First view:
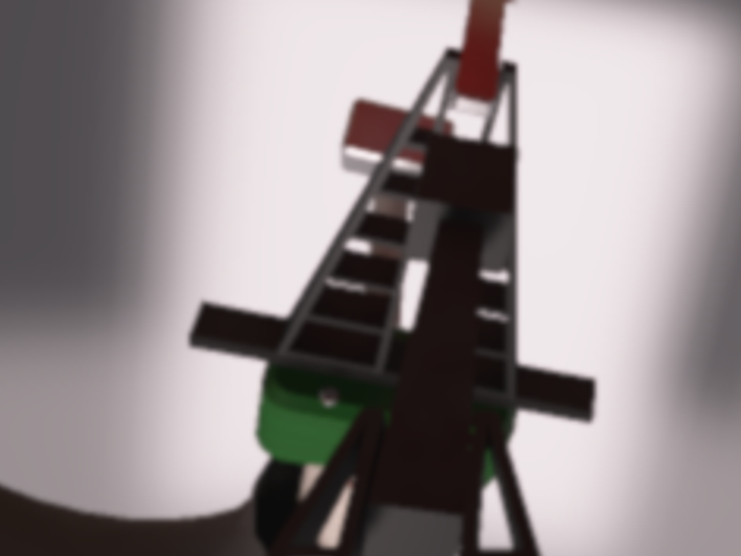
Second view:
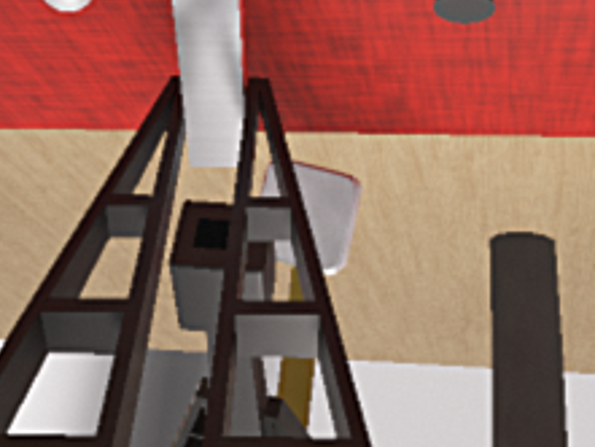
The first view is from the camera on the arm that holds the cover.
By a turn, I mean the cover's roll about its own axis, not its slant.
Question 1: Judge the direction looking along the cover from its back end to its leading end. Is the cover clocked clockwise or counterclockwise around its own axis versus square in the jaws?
Clockwise

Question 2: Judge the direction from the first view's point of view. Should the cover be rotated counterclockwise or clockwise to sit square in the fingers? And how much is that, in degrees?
9° counterclockwise

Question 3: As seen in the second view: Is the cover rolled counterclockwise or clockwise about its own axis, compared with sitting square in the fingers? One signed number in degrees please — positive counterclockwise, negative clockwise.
9

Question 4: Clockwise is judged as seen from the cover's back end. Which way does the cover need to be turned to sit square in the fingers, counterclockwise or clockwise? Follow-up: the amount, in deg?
9° counterclockwise
